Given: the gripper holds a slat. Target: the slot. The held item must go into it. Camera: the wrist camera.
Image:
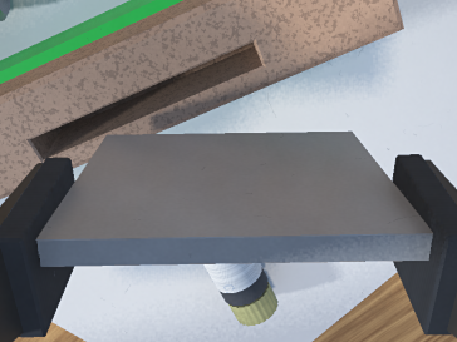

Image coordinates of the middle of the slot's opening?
(143, 104)
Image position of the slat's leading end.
(229, 142)
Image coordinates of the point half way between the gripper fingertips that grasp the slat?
(233, 199)
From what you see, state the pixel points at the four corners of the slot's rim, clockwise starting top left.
(29, 140), (253, 42), (263, 66), (42, 160)
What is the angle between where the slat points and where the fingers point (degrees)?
7 degrees
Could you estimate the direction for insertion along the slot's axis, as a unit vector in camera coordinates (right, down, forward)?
[-0.05, -0.48, 0.87]
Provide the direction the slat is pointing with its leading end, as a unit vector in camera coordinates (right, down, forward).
[-0.01, -0.41, 0.91]
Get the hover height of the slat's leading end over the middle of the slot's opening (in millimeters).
7.9 mm
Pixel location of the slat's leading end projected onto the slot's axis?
(141, 113)
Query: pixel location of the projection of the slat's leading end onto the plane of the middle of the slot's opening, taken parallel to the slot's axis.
(227, 132)
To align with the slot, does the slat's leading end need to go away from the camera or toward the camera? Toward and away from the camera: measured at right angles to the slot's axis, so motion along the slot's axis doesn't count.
toward
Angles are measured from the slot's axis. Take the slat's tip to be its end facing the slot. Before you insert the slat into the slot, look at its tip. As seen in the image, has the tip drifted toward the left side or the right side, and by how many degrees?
The right side, 3 degrees
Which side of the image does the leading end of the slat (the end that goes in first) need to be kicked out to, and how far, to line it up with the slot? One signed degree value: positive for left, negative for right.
3°
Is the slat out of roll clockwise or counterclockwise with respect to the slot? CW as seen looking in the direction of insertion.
clockwise
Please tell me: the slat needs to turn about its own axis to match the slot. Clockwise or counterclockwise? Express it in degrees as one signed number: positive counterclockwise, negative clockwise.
22
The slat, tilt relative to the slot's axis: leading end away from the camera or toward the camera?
away
